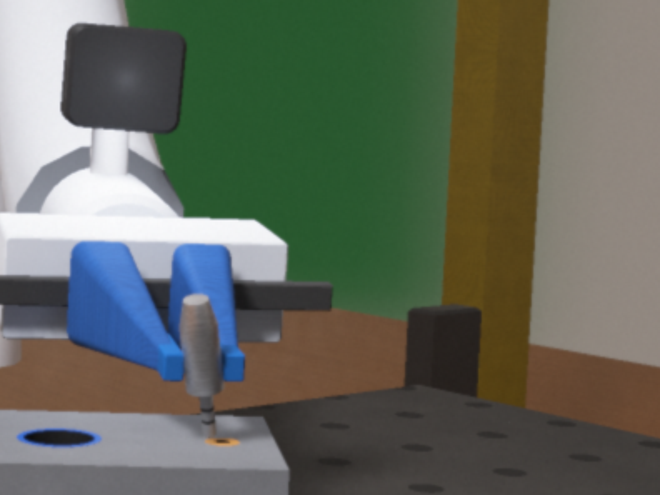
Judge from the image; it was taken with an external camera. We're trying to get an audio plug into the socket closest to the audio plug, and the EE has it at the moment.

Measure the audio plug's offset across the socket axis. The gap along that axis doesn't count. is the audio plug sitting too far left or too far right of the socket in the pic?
too far left

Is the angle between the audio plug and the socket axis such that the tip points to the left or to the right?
right

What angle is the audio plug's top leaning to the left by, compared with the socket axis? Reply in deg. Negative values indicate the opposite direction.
7

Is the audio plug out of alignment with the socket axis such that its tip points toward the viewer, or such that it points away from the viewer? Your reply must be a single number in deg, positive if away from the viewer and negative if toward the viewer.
18

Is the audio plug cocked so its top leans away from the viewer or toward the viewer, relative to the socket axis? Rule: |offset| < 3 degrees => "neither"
toward

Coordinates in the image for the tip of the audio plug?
[210, 435]

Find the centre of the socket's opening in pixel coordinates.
[222, 442]

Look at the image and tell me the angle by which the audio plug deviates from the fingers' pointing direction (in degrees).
101 degrees

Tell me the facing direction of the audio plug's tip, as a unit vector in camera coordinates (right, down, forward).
[0.10, 0.92, 0.39]

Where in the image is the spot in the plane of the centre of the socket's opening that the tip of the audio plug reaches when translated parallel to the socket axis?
[209, 441]
